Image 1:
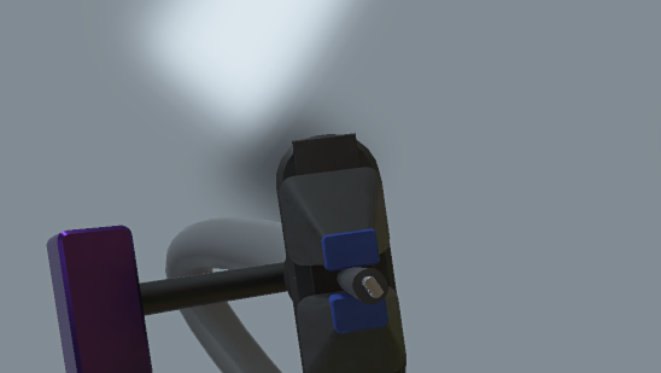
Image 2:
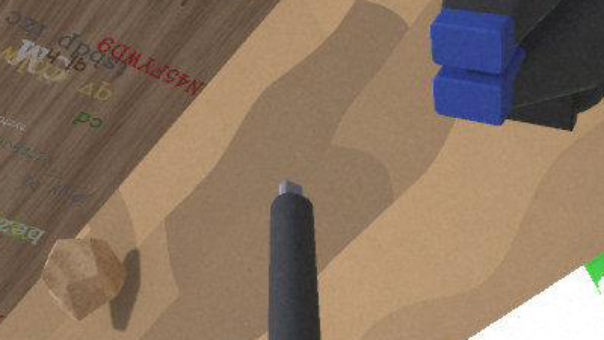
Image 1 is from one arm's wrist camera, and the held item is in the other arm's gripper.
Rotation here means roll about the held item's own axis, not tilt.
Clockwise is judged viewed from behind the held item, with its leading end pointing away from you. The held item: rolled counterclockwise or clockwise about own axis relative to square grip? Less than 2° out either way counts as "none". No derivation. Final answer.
Clockwise
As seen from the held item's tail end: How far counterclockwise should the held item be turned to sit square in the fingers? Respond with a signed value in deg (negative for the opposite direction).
+26
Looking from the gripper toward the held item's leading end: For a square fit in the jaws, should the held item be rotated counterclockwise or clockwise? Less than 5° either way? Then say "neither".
Counterclockwise
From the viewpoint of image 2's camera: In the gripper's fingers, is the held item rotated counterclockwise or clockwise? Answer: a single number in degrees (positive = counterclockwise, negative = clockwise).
-26
